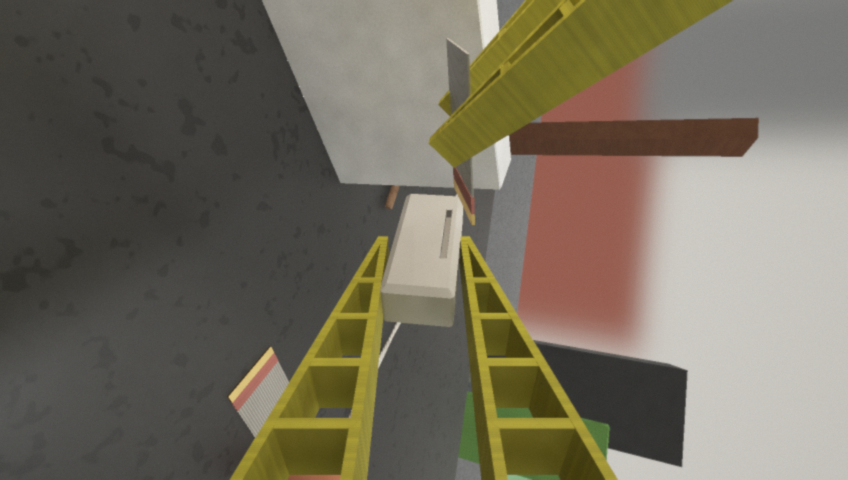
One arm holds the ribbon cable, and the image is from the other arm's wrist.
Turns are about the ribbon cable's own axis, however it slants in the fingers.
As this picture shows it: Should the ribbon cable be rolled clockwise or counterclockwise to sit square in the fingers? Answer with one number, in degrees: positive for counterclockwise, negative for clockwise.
-16.0
